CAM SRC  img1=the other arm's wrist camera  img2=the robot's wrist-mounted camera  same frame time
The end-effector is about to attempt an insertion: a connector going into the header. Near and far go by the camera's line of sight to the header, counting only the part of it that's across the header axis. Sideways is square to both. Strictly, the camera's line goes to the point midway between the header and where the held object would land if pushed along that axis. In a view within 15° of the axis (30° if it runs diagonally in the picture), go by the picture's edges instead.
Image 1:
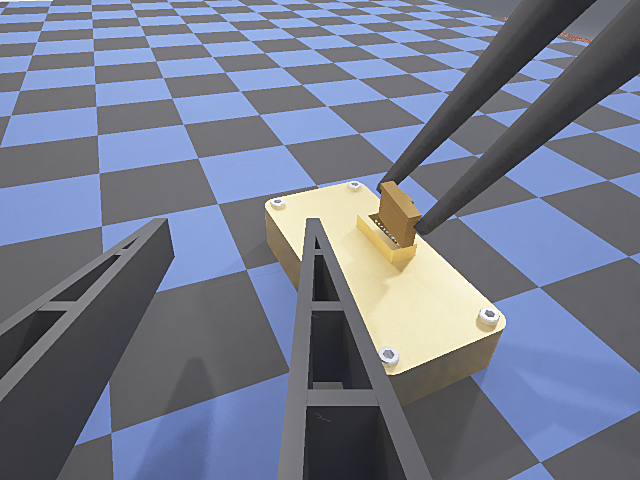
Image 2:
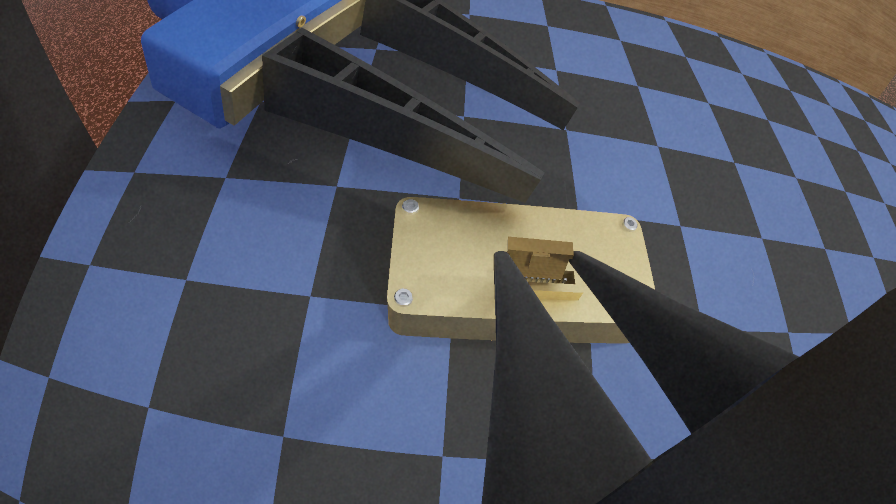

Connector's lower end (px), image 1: [394, 230]
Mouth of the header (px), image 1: [386, 227]
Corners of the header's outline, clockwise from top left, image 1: [367, 215], [378, 212], [406, 240], [394, 243]
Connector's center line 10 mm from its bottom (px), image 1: [398, 209]
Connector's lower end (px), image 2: [533, 272]
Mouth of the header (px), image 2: [547, 276]
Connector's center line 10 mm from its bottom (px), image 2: [538, 254]
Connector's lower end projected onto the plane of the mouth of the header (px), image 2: [531, 275]
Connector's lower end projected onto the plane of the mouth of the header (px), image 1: [394, 235]
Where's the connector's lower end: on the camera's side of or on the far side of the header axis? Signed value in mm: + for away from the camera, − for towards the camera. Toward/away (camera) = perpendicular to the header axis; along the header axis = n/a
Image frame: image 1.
-4.4
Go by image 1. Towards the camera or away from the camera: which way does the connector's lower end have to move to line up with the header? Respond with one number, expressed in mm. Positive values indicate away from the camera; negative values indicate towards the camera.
+4.4
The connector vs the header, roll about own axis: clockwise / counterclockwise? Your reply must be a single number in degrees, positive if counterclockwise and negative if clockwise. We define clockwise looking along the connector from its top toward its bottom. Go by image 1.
-5
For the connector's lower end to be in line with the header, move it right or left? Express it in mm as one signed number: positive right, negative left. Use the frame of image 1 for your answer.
-3.3
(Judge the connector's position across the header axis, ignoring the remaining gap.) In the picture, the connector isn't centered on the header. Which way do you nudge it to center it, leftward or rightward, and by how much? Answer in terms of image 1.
Leftward, 3.3 mm
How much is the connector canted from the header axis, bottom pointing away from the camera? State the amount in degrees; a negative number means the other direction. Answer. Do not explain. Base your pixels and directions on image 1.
+6
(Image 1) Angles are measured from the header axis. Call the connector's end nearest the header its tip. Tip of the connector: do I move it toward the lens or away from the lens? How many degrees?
Toward the lens, 6°
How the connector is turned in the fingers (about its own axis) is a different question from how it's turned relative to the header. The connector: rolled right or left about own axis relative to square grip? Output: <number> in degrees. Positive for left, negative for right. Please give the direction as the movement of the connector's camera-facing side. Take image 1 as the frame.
+6
